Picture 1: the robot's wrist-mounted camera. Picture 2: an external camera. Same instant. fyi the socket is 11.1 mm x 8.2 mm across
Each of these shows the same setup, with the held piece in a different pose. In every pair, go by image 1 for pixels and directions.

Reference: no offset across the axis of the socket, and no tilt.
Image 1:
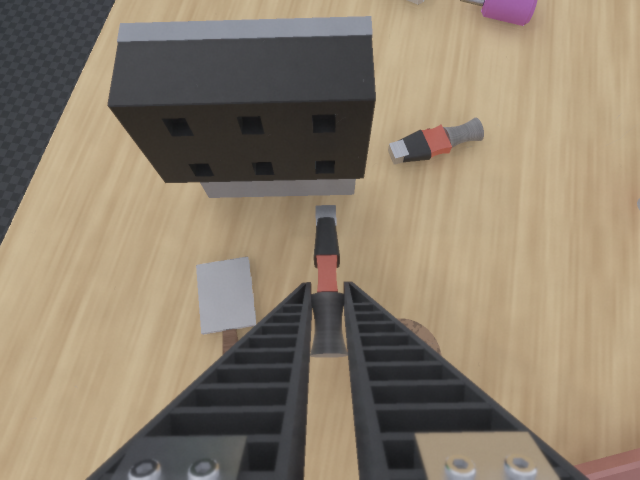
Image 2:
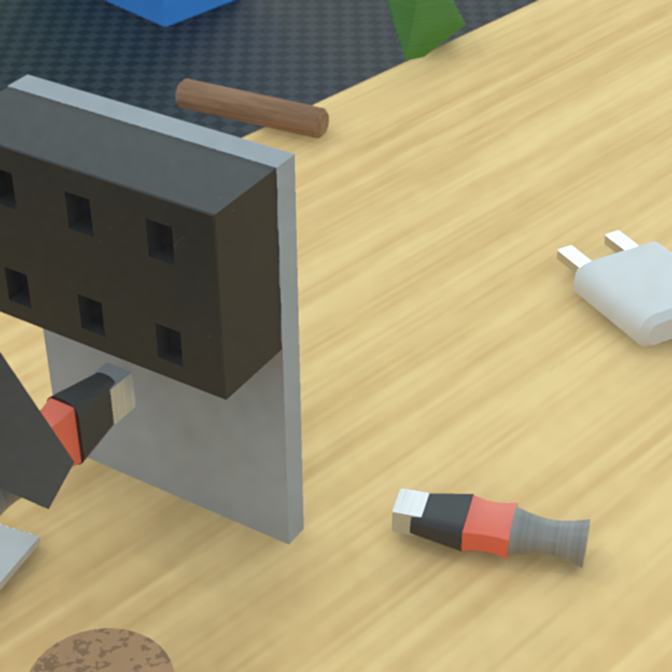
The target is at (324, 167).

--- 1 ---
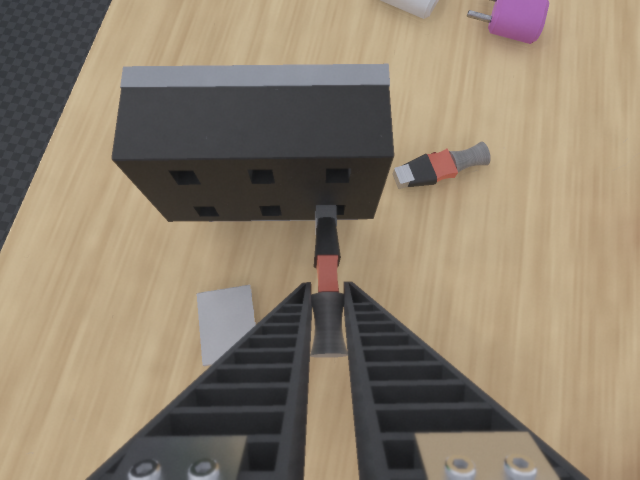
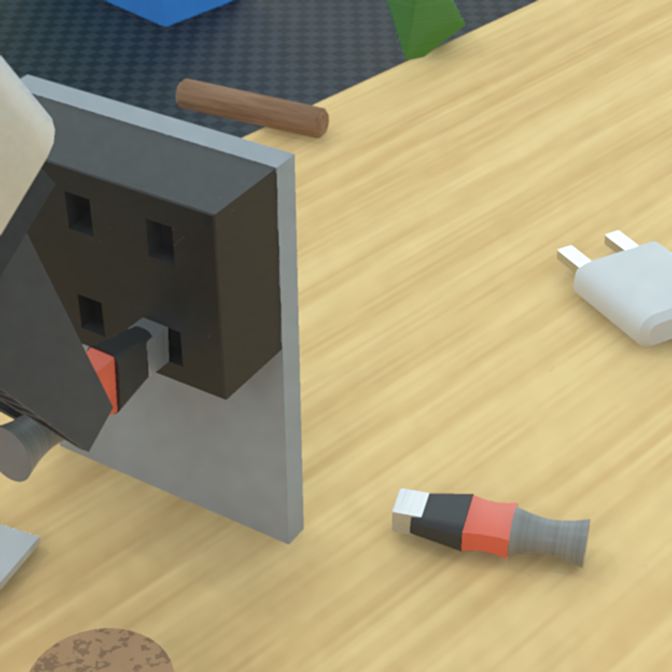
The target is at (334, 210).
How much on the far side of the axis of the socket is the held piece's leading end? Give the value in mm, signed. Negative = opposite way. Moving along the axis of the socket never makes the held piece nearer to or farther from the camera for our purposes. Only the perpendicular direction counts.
-0.8

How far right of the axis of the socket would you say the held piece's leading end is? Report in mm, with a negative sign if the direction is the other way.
-3.7

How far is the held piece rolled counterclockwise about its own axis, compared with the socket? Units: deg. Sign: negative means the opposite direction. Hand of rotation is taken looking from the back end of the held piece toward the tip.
-1.7

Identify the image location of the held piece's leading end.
(325, 210)

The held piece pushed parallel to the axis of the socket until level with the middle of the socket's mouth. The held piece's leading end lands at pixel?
(325, 209)

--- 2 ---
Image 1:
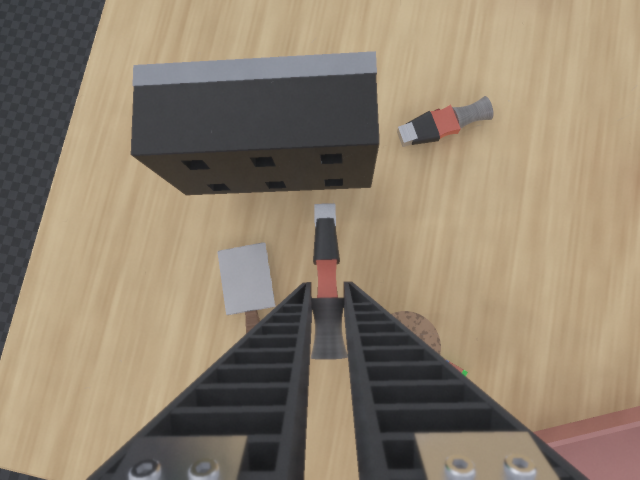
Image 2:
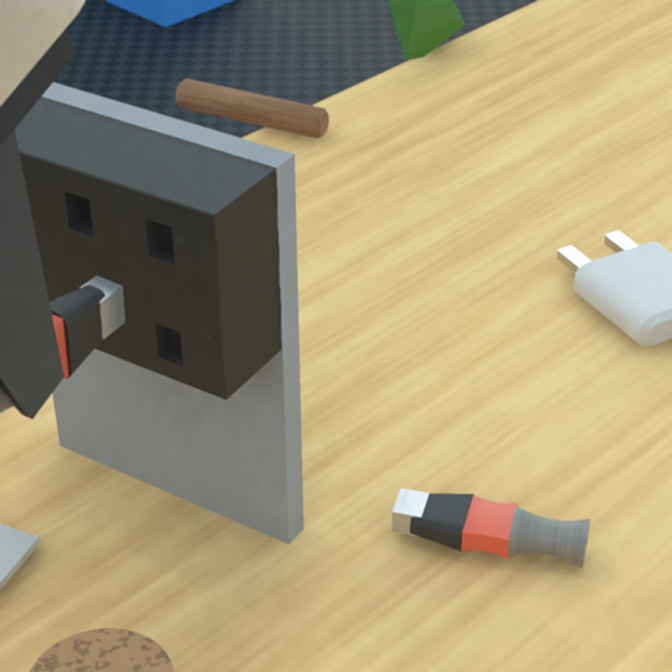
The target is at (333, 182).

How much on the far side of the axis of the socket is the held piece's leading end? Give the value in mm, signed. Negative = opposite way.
-22.6

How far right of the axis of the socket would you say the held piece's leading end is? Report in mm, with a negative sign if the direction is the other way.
-4.0

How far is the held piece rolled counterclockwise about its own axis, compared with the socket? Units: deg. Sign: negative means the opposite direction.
-2.4

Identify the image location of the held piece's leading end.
(324, 206)

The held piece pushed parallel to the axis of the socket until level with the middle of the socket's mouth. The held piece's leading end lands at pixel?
(323, 166)

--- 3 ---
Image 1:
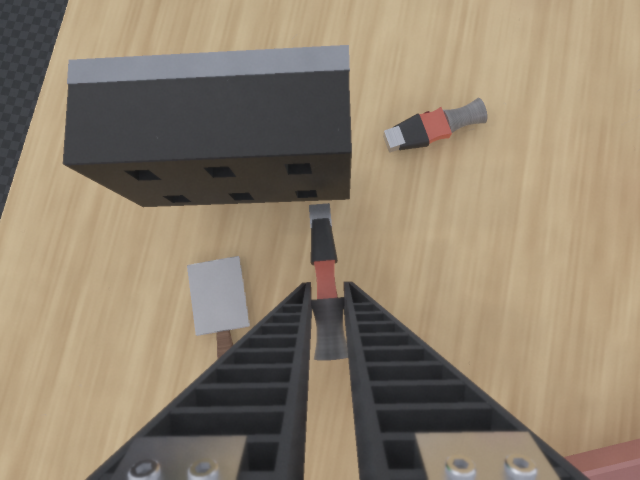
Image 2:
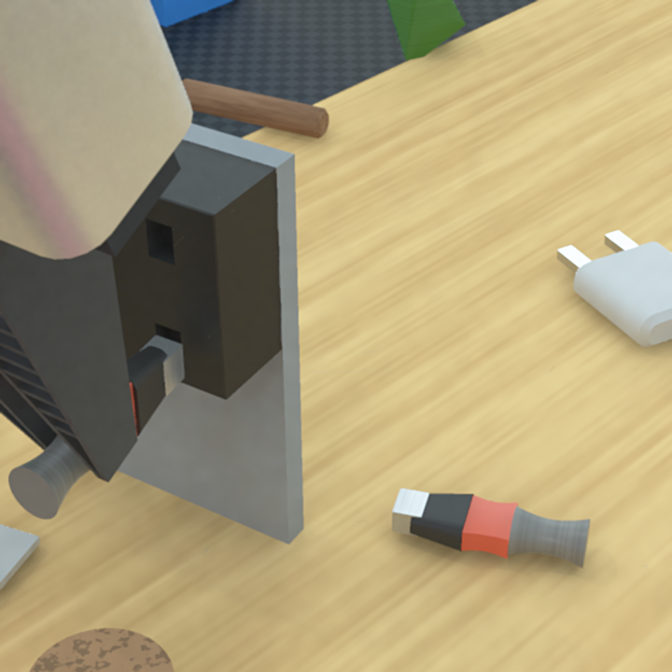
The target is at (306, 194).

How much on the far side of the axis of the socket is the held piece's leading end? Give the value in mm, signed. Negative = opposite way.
-2.3

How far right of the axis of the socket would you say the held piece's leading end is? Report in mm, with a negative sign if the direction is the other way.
+4.9

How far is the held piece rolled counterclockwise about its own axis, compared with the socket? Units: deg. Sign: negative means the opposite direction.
-2.0

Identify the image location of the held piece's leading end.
(319, 206)

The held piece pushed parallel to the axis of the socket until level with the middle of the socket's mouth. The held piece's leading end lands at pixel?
(319, 192)

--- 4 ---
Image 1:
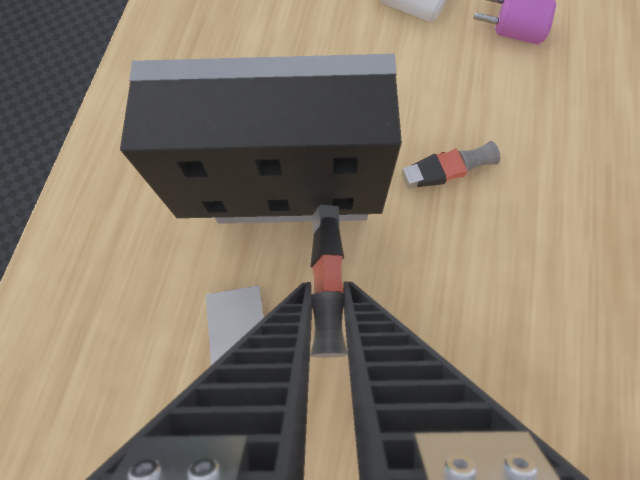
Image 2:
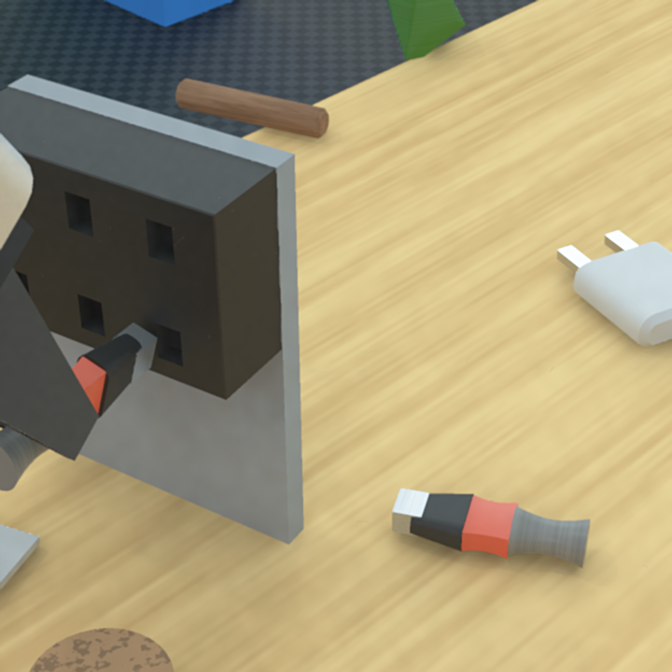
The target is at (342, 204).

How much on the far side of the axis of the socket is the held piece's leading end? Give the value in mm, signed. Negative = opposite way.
+1.0

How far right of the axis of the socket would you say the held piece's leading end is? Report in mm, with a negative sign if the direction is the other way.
-7.0

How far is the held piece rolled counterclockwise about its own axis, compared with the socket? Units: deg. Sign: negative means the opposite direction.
-16.3

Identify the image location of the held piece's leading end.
(325, 210)

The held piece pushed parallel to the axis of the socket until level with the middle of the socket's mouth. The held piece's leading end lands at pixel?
(325, 205)

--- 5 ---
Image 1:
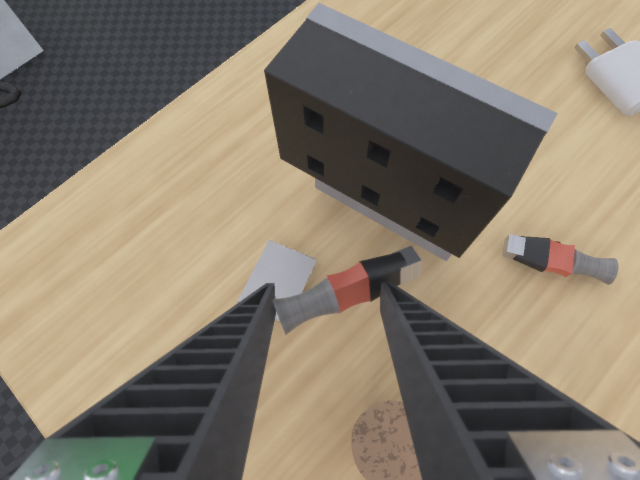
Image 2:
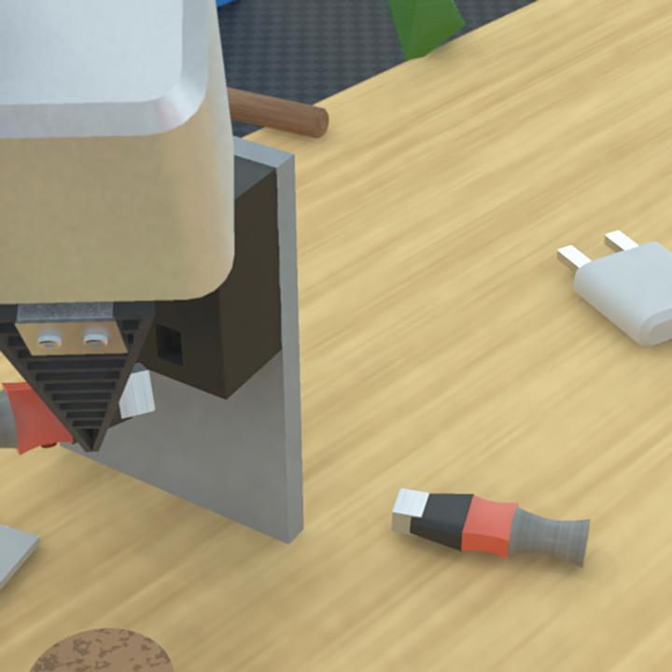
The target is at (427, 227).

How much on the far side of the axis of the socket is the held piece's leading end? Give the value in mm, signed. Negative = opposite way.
+3.7

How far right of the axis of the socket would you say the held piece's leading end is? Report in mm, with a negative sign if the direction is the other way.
+2.9

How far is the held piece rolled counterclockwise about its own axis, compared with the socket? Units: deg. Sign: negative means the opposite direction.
+19.3

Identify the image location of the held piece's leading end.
(416, 261)

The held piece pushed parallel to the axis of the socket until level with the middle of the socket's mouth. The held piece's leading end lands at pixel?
(431, 234)
